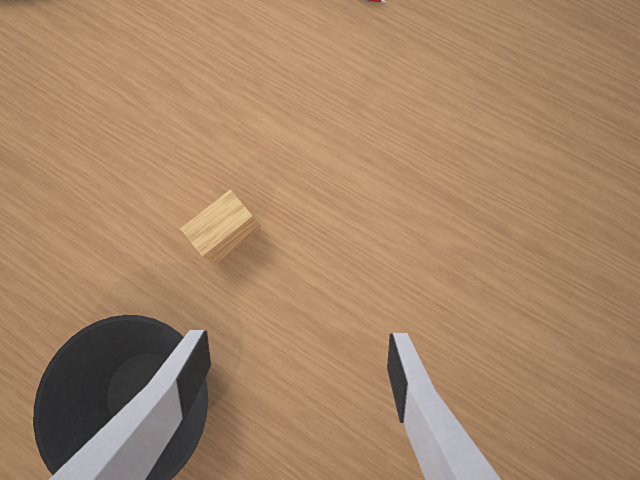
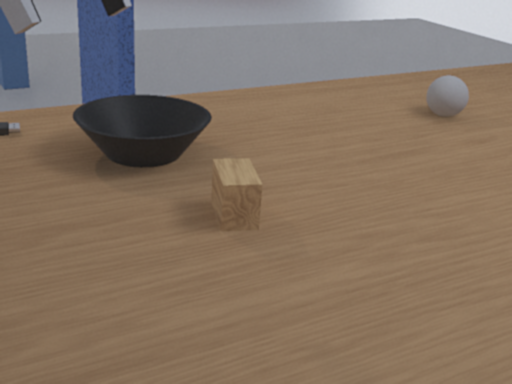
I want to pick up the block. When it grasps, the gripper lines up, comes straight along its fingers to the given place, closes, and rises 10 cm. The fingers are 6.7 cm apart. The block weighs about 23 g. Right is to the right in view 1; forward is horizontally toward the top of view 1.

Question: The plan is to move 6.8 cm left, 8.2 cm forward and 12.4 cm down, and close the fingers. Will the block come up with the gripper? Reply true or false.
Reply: true
